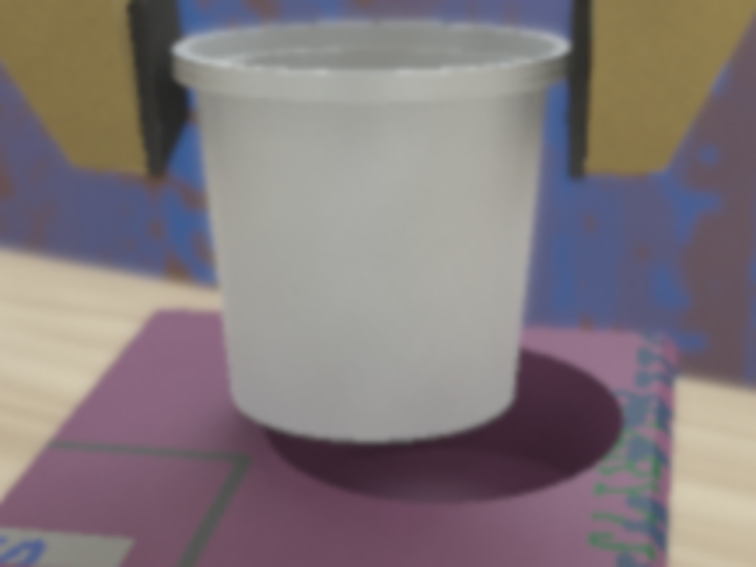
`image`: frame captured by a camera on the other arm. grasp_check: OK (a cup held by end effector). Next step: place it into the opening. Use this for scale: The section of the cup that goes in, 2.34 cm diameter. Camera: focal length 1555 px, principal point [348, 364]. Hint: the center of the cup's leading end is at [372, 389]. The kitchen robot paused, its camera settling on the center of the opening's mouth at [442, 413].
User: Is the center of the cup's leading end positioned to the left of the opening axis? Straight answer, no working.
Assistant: Yes
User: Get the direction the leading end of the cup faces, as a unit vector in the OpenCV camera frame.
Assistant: [0.01, 0.95, 0.32]
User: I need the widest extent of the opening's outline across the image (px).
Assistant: 359
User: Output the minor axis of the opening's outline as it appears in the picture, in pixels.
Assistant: 163
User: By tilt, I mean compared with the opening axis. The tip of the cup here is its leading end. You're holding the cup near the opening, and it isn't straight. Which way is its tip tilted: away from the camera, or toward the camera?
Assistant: toward
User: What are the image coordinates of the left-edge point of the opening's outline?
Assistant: [264, 416]
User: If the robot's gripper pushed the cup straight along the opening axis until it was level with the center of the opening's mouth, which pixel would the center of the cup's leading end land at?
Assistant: [373, 413]
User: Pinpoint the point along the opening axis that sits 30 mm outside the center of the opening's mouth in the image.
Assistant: [439, 60]
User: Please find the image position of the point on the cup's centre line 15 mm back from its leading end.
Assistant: [371, 213]
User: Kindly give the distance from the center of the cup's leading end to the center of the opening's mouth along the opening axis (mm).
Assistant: 2.3
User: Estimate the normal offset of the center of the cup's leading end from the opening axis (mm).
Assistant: 5.8
